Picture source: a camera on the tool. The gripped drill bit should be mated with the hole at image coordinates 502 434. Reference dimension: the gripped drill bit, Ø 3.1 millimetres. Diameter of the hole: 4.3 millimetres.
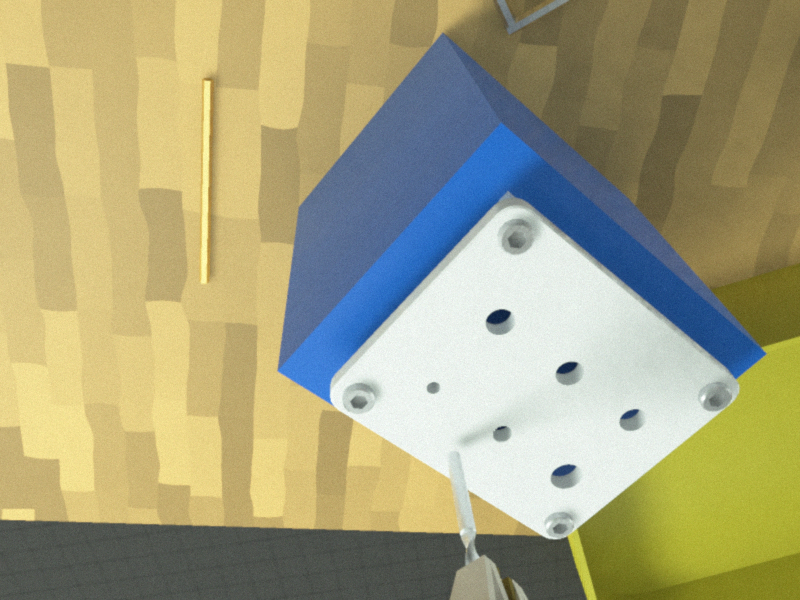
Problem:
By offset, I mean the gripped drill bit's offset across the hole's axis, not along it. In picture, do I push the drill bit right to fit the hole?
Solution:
Yes
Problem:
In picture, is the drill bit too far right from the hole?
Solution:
No
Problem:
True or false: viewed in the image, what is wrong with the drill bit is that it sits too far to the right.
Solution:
False
